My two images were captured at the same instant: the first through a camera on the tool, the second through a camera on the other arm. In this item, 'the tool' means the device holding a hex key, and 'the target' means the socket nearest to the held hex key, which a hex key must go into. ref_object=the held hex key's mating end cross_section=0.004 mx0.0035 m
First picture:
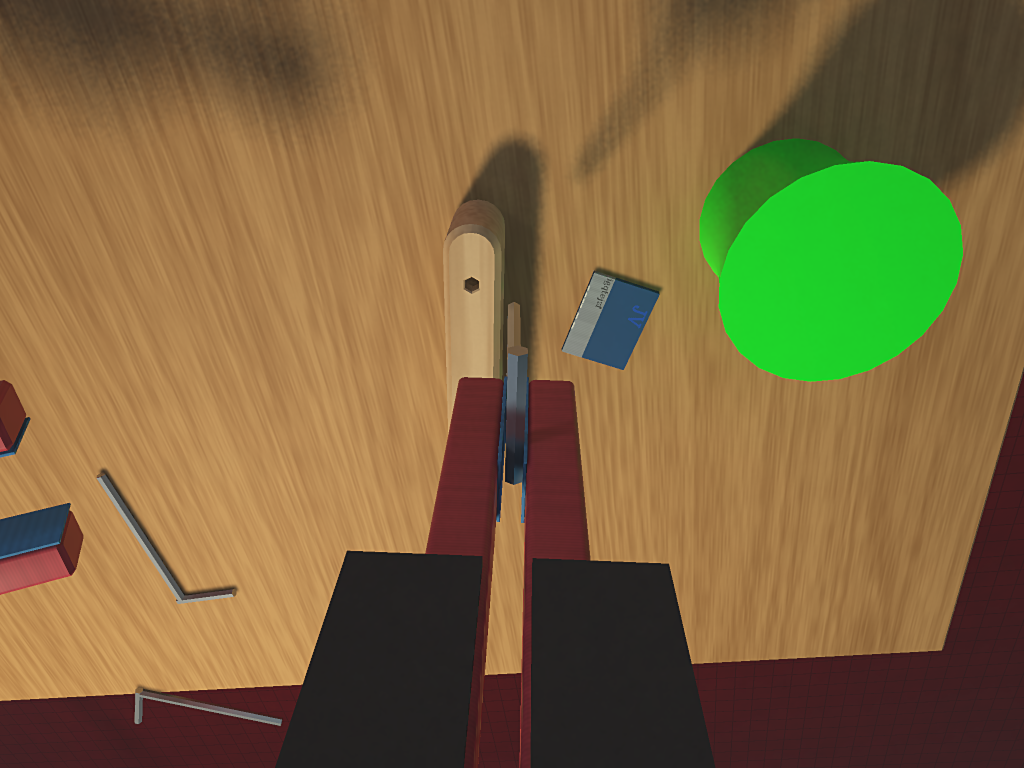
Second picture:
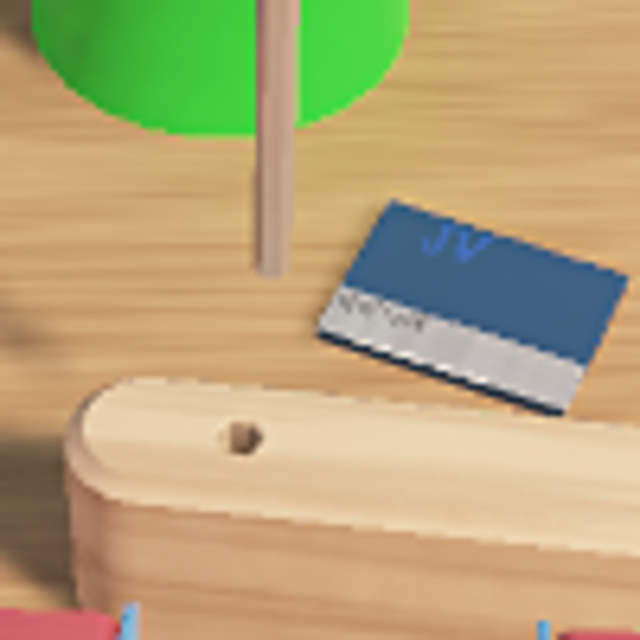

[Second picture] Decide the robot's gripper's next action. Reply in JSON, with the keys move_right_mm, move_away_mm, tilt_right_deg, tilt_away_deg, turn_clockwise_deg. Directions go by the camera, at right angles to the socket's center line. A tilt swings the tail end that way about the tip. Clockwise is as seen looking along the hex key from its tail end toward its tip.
{"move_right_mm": -3.2, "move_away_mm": -12.9, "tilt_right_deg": 0, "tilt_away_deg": -2, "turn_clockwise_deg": 0}
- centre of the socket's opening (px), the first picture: (471, 284)
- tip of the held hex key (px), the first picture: (513, 307)
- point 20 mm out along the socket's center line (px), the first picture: (465, 313)
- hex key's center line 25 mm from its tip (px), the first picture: (513, 348)
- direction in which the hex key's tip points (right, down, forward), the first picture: [0.00, -0.52, 0.86]
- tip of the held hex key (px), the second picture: (272, 268)
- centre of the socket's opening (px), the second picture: (239, 436)
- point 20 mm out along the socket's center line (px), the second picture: (240, 303)
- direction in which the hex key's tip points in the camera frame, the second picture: [-0.03, 0.61, 0.79]
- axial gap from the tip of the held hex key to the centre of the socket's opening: 11.6 mm
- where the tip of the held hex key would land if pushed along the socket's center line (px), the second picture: (270, 344)
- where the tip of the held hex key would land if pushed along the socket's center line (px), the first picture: (515, 291)
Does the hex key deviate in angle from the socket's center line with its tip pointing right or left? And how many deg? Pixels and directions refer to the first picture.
2 degrees left
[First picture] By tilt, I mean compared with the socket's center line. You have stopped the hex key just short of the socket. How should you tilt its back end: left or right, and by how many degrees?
Left, 2°
